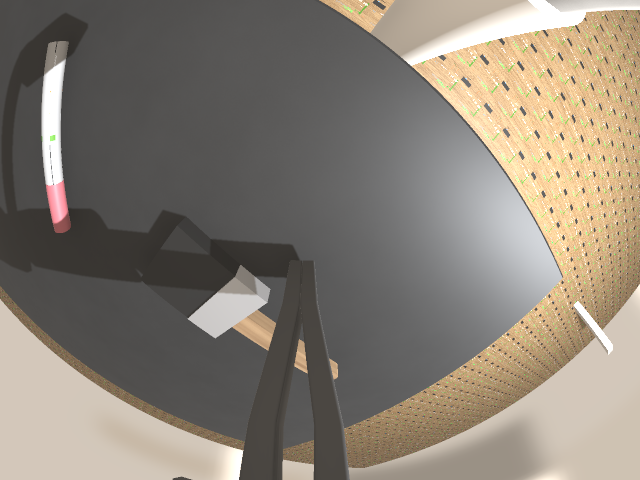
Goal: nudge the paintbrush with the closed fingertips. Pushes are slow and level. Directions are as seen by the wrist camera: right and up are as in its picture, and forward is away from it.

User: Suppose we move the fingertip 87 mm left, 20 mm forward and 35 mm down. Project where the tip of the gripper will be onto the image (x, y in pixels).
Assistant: (190, 312)

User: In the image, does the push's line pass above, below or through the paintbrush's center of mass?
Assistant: Above it

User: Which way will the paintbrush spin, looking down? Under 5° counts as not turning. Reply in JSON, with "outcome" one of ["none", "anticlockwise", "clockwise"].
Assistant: {"outcome": "anticlockwise"}
